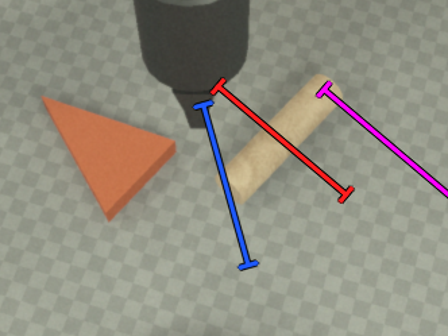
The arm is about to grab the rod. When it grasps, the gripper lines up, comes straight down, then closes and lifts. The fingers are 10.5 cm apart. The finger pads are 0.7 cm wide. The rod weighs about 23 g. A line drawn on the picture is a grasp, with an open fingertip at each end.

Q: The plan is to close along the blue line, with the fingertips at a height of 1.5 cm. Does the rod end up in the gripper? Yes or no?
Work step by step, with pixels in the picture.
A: Open fingertips: (203, 104) and (248, 265)
Way in: clear.
The fingers overlap it by 0.8 cm from their tips.
They meet a corner or a slope.
That's too steep for friction to hold.
Answer: No
